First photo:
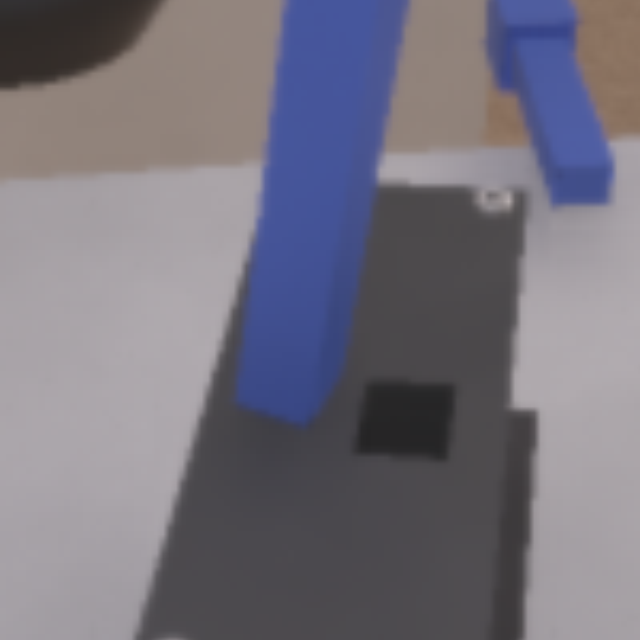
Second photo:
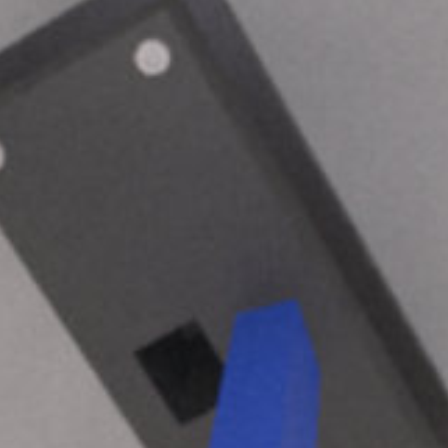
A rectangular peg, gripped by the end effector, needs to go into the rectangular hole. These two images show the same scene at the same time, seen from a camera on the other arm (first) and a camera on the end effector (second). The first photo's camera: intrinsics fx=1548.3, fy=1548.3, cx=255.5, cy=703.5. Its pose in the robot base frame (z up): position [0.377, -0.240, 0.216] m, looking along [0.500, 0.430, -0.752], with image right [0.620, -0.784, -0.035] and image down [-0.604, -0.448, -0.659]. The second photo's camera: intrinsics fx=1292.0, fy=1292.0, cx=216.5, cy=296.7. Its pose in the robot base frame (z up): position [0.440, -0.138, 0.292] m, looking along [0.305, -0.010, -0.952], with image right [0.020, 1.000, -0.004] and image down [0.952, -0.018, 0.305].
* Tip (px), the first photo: (288, 391)
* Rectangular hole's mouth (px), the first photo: (406, 418)
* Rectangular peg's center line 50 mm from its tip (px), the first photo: (341, 42)
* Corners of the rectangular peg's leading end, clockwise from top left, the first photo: (274, 357), (335, 377), (304, 427), (240, 406)
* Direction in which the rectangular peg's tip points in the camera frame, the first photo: [-0.11, 0.67, 0.73]
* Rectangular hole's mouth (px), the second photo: (187, 373)
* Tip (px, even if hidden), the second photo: (278, 341)
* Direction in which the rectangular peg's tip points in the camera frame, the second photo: [0.10, -0.41, 0.91]
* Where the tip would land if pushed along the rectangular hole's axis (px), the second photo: (278, 339)
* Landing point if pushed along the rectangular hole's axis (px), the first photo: (288, 399)

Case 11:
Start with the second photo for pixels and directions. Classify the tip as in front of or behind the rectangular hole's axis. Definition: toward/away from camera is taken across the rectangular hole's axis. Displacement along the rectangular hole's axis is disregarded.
In front

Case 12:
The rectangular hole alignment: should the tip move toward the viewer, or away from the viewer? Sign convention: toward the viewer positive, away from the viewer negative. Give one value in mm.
-6.0

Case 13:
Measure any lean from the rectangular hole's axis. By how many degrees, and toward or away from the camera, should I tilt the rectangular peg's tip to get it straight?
6.4 degrees, away from the camera.

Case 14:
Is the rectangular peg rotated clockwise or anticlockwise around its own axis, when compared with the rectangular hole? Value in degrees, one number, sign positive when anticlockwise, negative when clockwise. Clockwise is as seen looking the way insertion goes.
-12.4

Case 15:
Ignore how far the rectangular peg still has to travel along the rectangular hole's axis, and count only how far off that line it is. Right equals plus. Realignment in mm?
-16.0 mm

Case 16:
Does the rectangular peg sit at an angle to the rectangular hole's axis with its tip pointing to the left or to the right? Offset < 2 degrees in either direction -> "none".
Right

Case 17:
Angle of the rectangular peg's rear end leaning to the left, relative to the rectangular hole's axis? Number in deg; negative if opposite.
5.6

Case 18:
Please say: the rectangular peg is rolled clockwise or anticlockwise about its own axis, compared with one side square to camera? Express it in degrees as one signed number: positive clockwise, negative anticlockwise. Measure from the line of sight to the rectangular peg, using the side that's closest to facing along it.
-23.5
